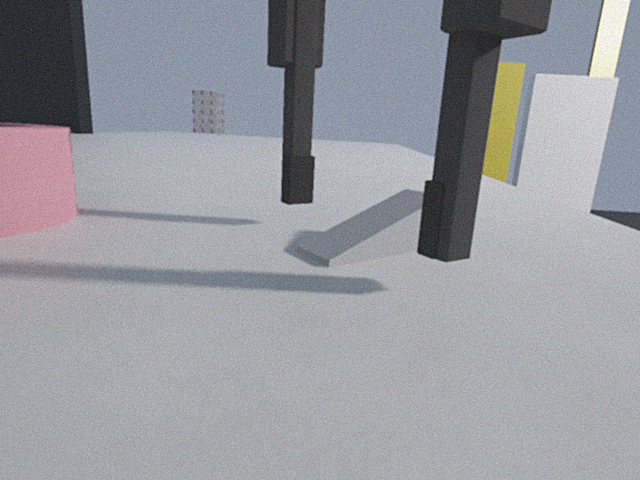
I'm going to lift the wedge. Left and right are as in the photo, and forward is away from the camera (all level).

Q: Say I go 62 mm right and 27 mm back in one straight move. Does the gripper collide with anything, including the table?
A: Yes
